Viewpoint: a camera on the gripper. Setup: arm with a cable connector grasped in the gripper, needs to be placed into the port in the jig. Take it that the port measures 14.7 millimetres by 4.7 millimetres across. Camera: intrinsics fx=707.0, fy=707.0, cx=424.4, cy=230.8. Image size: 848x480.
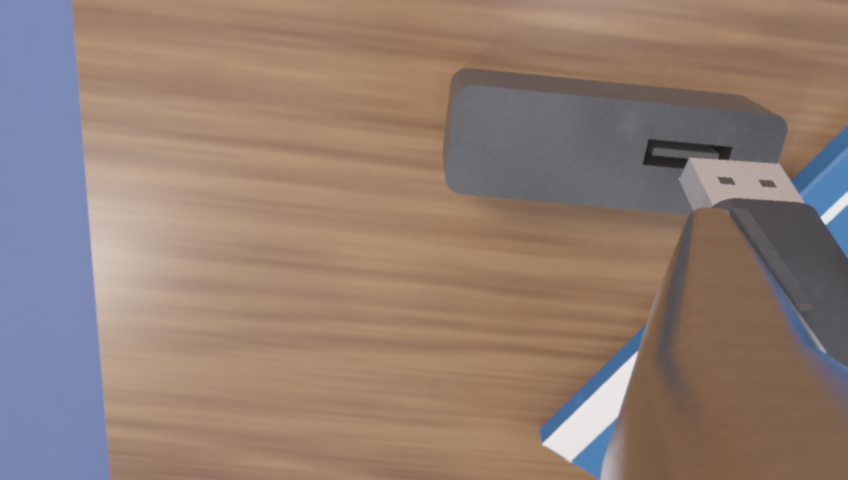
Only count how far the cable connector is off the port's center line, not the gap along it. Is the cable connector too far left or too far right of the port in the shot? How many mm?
Right, 2 mm
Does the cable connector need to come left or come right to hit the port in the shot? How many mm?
Left, 2 mm
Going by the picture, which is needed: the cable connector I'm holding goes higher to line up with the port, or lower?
lower
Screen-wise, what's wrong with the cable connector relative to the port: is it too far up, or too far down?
It's too far up on the screen.
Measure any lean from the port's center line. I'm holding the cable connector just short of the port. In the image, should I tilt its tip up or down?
Down
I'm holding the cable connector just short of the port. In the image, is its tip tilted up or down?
Up
